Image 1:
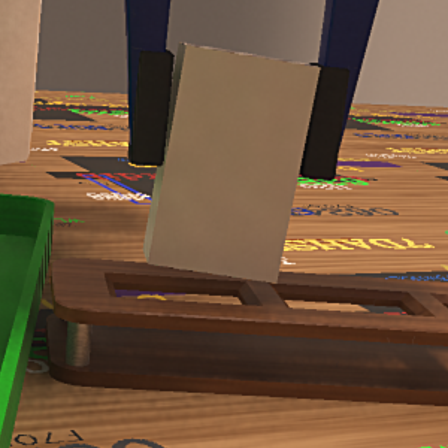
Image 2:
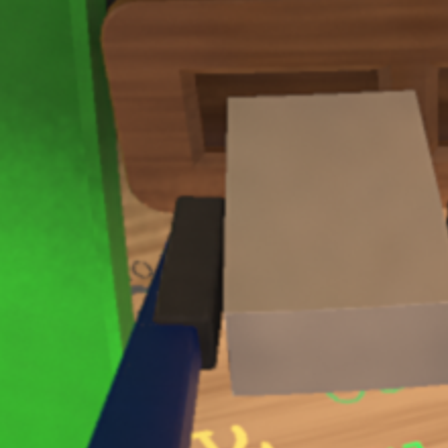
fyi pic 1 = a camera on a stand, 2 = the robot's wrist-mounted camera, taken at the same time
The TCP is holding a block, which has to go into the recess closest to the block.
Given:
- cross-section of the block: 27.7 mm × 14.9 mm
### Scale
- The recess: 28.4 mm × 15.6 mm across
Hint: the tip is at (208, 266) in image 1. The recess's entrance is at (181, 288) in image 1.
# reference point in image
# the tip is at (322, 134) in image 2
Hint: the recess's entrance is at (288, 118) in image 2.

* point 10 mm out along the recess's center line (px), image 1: (185, 243)
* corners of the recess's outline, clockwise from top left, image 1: (112, 275), (239, 283), (252, 302), (118, 294)
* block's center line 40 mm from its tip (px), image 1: (242, 81)
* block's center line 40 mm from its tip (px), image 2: (341, 319)
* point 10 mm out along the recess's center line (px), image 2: (285, 158)
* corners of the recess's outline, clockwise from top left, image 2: (193, 79), (378, 75), (380, 155), (203, 158)
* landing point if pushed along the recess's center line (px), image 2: (323, 115)
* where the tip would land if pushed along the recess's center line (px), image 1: (205, 289)

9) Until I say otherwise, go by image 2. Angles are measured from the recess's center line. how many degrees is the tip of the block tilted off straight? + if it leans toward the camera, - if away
-2.2°

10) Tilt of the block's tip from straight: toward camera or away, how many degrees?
Away, 2.2°

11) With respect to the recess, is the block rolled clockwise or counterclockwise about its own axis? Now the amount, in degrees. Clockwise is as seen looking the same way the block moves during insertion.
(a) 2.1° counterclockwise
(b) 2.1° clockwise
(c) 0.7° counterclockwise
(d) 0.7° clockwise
b

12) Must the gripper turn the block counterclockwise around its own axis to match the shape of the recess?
yes

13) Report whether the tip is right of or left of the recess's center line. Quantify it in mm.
right, 5 mm

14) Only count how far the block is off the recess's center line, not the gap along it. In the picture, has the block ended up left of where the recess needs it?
No

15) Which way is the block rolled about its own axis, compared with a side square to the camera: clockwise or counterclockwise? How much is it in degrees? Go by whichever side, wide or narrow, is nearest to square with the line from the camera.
clockwise, 3.8°

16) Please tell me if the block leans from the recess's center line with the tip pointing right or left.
left

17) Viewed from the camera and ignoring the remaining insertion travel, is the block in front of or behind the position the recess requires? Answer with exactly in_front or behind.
in_front

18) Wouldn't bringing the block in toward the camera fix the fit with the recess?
No

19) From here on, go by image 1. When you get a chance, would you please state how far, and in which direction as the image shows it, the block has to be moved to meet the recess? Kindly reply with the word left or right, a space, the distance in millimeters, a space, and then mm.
left 5 mm

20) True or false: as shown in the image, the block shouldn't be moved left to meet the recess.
False
